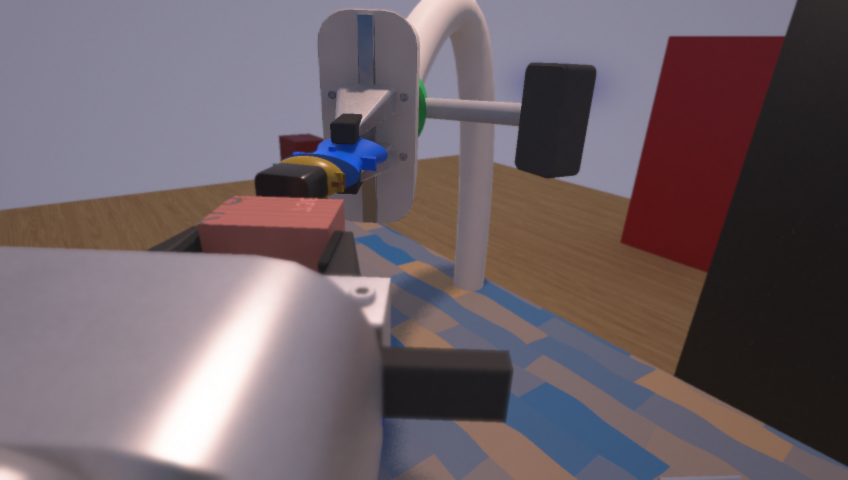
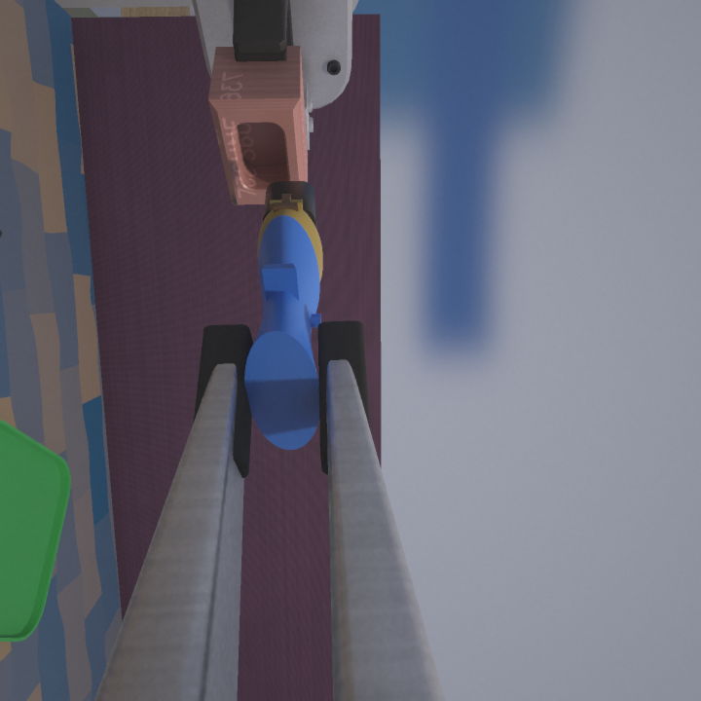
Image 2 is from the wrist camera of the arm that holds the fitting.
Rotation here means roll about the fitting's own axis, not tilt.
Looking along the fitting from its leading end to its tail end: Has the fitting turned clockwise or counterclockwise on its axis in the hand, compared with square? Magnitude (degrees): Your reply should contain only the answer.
0°
